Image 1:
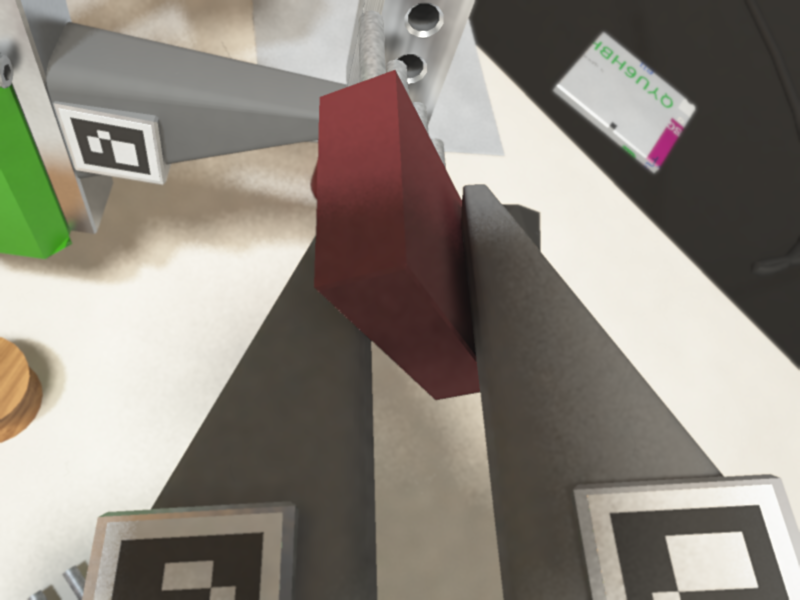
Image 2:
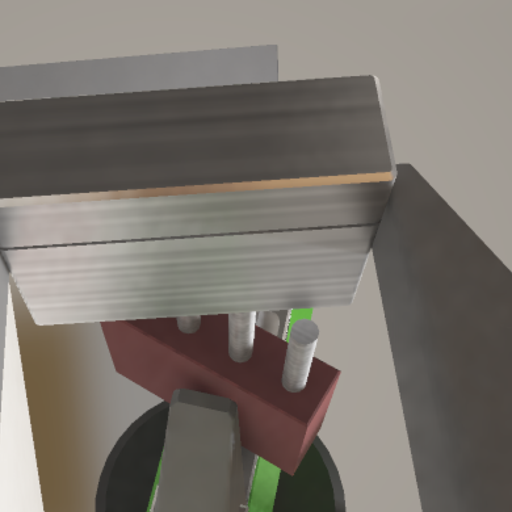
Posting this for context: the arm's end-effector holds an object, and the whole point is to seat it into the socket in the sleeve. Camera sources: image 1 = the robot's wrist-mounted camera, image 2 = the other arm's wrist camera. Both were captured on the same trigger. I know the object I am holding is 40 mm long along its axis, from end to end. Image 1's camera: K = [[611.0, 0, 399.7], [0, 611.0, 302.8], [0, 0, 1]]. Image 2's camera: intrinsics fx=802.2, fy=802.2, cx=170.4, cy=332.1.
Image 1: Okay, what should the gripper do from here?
Twist the object 35° clockwise, as seen from its back end. Shift the object 1 mm left and 3 mm to the far side. Then slide it straight in.

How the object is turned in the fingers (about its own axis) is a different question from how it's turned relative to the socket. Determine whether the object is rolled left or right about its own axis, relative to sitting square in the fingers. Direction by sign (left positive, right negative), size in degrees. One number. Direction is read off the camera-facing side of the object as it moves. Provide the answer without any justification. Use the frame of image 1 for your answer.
19

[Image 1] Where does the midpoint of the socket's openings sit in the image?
(402, 90)

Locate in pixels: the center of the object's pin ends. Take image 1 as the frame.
(406, 90)

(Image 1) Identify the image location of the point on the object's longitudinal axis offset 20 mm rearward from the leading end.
(413, 202)

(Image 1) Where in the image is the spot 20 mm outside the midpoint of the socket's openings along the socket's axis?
(410, 198)

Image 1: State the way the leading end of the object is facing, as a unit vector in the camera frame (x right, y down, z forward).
[-0.04, -0.87, 0.48]

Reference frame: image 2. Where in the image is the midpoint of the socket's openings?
(190, 270)

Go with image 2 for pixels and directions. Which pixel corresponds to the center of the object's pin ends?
(213, 282)

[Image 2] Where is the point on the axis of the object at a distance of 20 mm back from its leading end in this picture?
(214, 350)

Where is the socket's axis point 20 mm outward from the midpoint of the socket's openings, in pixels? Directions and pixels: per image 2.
(194, 341)

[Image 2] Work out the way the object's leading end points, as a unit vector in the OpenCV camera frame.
[-0.06, -0.41, -0.91]

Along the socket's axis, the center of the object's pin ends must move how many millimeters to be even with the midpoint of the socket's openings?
3 mm

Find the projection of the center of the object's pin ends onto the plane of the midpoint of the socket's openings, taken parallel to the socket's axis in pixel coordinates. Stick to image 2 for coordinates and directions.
(213, 271)

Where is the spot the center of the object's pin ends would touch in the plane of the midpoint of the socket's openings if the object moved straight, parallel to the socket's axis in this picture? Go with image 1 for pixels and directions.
(405, 76)
